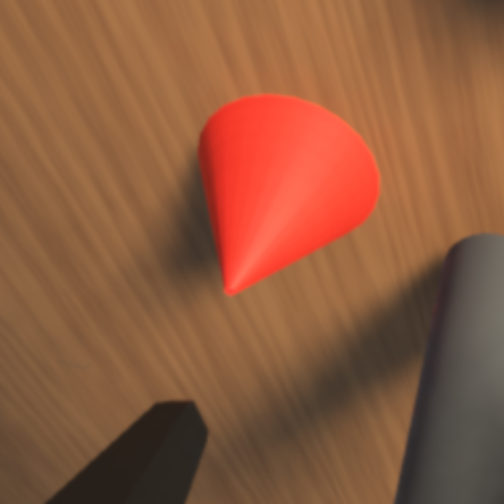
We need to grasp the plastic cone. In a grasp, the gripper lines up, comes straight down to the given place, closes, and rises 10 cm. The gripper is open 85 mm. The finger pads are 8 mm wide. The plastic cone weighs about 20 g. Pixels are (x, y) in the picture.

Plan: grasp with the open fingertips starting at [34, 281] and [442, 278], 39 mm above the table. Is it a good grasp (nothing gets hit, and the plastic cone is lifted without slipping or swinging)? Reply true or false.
true
